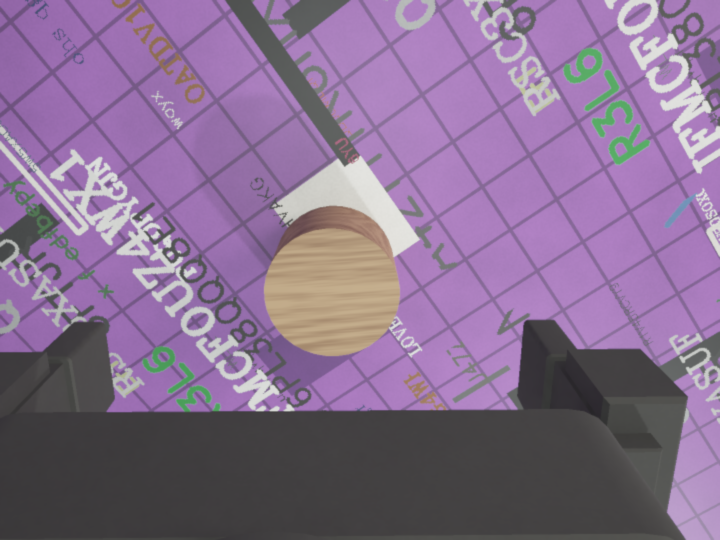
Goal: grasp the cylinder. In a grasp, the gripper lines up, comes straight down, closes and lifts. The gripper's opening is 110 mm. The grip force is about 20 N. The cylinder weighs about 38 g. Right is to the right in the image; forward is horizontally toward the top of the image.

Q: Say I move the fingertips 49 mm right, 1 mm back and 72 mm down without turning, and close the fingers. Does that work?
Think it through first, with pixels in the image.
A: Open fingertips: (310, 277) and (600, 276)
Their height above the table: 18 mm
Way in: a finger hits the cylinder at (282, 264).
Answer: No.

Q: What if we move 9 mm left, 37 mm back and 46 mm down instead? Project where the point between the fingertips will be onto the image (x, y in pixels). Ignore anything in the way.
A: (301, 396)

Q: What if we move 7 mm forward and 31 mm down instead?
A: (320, 296)
